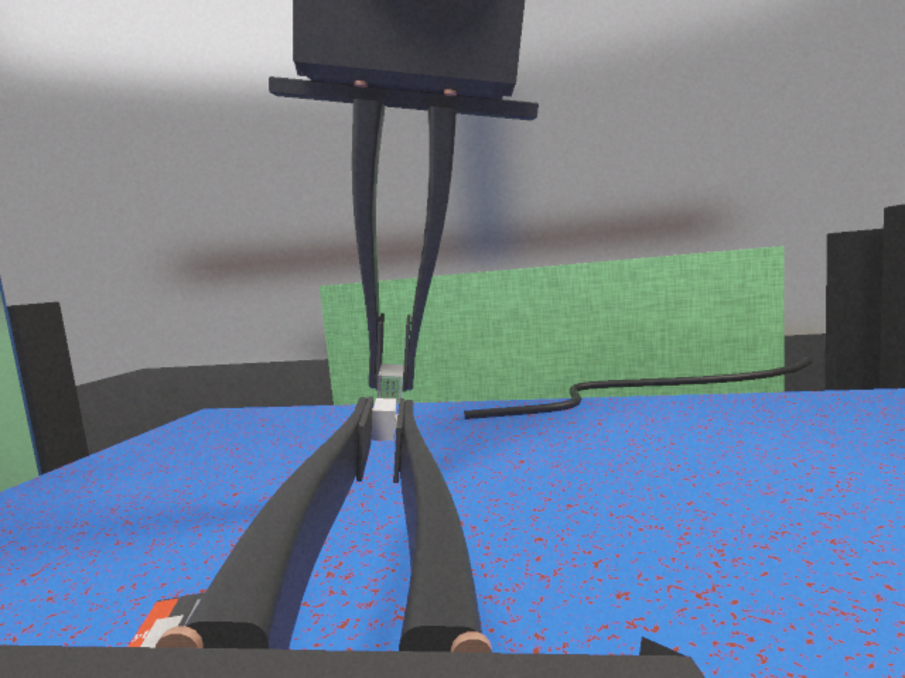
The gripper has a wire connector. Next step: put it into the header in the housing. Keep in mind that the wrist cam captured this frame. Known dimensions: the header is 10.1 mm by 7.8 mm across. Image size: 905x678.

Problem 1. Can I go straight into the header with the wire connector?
Yes. It's lined up and straight, so slide it straight in.

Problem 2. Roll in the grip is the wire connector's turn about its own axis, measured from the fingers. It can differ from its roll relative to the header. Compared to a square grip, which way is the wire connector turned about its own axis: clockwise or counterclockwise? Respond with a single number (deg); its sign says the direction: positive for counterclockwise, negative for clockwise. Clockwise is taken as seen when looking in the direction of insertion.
1

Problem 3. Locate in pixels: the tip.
(385, 410)

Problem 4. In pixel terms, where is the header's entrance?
(389, 390)

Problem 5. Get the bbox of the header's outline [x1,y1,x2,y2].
[380, 378, 399, 401]

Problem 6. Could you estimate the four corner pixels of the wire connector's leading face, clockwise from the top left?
(376, 398), (396, 398), (395, 423), (375, 422)

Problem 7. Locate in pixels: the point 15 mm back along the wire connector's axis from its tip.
(383, 425)

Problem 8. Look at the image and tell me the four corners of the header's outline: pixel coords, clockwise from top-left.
(381, 378), (399, 379), (398, 401), (380, 400)

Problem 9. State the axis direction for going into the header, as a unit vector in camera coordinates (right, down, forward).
[-0.06, -0.19, 0.98]

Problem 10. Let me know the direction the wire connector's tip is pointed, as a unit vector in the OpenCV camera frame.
[-0.06, -0.22, 0.97]

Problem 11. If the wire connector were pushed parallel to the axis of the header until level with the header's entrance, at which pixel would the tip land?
(389, 389)
